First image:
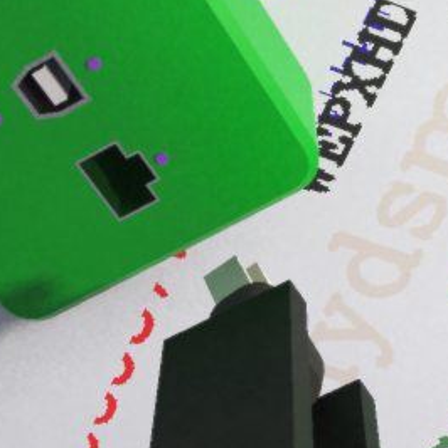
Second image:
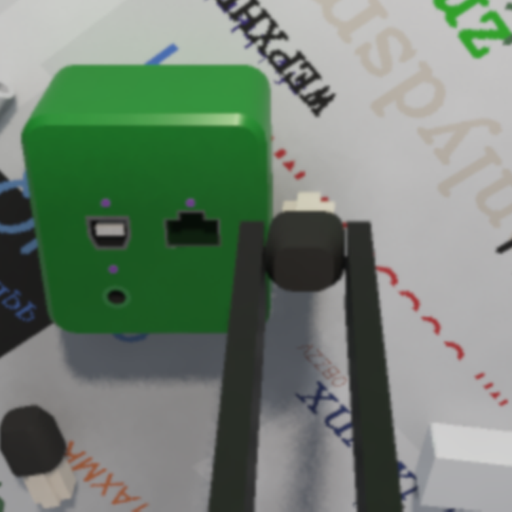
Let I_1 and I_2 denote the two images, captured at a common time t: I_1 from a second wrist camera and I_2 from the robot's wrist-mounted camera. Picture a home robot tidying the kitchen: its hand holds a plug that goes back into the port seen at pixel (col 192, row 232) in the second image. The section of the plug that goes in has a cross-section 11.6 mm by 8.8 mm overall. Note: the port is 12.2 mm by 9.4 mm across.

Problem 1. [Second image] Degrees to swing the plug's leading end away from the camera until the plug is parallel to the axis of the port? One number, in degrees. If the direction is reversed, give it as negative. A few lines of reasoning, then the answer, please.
Leading end at (309, 214)
30 mm back along its center line: (304, 264)
If it were straight, that would be at (309, 302)
The difference has a component of 32.8 px towards the camera
At about 4.02 px/mm, that's 32.8 / 4.02 = 8.2 mm
Its back end leans asin(8.2 / 30) = 16° that way, so its leading end points away from the camera
Answer: -16
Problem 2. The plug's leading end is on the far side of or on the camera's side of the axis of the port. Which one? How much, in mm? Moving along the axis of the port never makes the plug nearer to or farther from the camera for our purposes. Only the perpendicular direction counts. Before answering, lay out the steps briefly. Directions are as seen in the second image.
The second image: leading end at (309, 214), port at (192, 232)
The first image: leading end at (236, 290), port at (117, 181)
Let g be the gap along the axis, d the offset away from the second image's camera, and s the offset to the right in the second image
s ≈ 26.7 mm
In the second image it looks -8.5 mm out along the axis: 0.6 g + 0.8 d - 0.08 s = -8.5
In the first image it looks 23.4 mm across the axis (right is positive): -0.8 d + 0.61 s = 23.4
Solving: g = 1.2 mm, d = -8.9 mm
Answer: camera's side, 8.9 mm
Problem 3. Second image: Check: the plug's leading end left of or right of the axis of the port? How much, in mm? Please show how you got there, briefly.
Leading end at (309, 214), port at (192, 232)
Gap along the axis ≈ 1.7 mm
Pushed straight in, it lands at (309, 210)
Its miss has a component of 113.8 px right
Scale that way ≈ 4.26 px/mm
Offset = 113.8 / 4.26 = 26.7 mm
Answer: right, 26.7 mm
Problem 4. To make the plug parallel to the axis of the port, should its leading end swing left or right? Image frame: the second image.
left
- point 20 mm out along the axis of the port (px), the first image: (104, 248)
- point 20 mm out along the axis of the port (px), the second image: (181, 288)
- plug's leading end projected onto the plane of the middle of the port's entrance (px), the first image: (236, 284)
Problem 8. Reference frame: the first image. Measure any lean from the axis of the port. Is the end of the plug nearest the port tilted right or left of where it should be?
left
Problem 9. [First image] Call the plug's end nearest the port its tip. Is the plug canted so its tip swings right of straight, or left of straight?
Left
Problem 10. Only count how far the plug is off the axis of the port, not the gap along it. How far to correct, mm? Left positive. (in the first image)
21.6 mm
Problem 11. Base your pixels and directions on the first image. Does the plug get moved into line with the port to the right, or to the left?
left
